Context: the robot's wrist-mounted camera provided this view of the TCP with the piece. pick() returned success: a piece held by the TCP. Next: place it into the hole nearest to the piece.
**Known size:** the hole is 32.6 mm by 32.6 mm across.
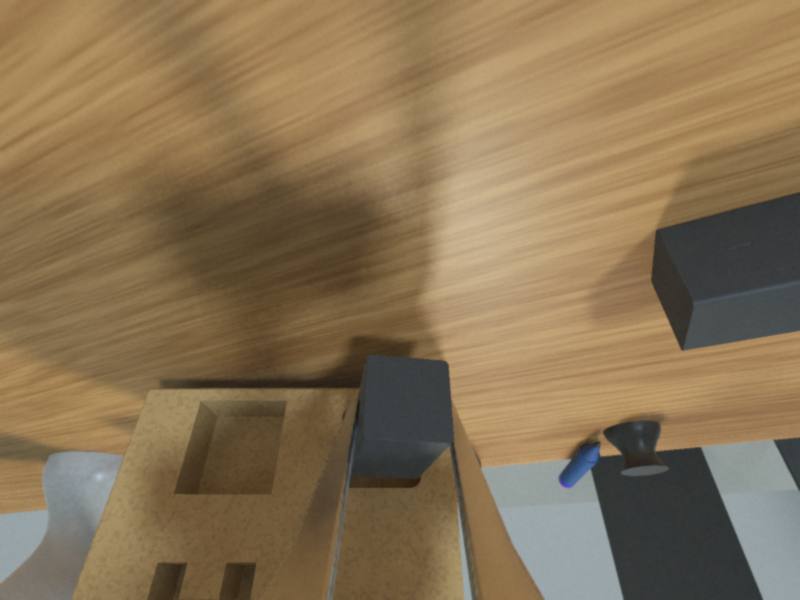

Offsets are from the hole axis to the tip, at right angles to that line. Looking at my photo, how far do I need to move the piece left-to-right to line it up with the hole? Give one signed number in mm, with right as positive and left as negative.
-2 mm

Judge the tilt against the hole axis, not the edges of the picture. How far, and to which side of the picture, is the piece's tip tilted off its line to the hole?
10° to the left

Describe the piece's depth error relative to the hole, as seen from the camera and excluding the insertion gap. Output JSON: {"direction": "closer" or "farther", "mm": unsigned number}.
{"direction": "closer", "mm": 1}

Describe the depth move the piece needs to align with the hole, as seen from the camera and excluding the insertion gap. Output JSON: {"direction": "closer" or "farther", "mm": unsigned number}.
{"direction": "farther", "mm": 1}

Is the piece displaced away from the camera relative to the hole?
No
